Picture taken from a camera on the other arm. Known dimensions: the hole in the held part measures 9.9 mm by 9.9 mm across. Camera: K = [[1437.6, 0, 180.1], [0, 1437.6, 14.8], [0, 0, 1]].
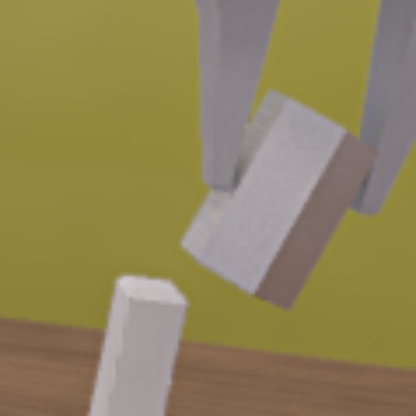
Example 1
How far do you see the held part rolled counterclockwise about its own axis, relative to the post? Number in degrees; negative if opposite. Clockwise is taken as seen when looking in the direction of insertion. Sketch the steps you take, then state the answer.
Across its leading end, its midline runs from (187, 252) to (279, 302)
Matched to the post, that would run from (188, 253) to (279, 302)
So it's rolled about 1° clockwise
Answer: -1

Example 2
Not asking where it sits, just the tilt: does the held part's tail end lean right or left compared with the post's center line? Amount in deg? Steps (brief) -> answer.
Leading end at (234, 277)
20 mm back along its center line: (296, 168)
If it were straight, that would be at (259, 155)
The difference has a component of 38.9 px right
At about 6.31 px/mm, that's 38.9 / 6.31 = 6.2 mm
Its tail end leans asin(6.2 / 20) = 18° that way, so its leading end points left
Answer: Right, 18°

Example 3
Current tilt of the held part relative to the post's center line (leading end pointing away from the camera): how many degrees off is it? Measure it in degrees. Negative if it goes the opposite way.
-7

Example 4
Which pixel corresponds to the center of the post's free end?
(153, 285)

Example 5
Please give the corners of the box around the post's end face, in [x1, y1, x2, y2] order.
[123, 274, 183, 295]

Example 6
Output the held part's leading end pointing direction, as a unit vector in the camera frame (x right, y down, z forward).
[-0.50, 0.87, -0.05]

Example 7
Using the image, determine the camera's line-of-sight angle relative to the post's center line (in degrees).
76°

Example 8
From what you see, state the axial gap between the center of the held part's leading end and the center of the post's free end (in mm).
3.0 mm

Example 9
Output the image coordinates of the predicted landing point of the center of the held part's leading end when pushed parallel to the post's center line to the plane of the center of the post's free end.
(230, 296)
